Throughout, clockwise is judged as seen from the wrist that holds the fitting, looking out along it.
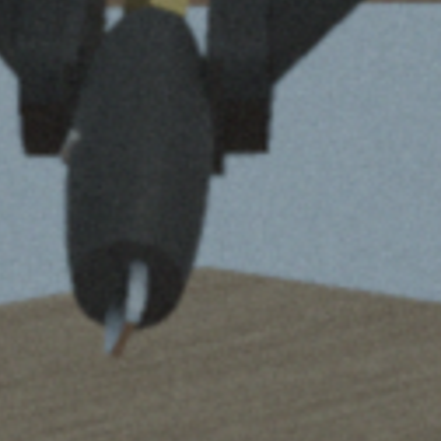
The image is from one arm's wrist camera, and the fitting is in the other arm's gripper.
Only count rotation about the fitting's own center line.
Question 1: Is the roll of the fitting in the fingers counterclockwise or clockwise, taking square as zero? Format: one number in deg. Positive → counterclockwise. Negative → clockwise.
24
